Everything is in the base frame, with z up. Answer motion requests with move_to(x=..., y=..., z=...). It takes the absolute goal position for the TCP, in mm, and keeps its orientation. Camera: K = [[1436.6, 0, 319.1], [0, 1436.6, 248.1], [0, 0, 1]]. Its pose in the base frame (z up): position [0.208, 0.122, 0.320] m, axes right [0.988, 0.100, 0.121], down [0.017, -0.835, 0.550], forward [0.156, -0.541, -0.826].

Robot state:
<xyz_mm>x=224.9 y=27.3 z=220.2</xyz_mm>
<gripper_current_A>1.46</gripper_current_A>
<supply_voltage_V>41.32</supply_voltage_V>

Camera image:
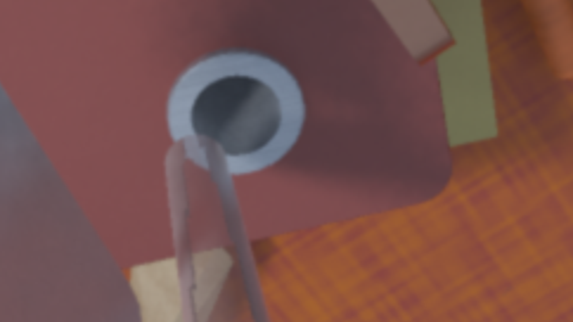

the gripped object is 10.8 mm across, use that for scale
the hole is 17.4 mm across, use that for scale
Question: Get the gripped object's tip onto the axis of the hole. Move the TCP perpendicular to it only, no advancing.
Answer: move_to(x=234.0, y=24.0, z=220.2)

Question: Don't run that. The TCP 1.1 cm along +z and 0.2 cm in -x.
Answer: move_to(x=222.9, y=27.3, z=231.2)
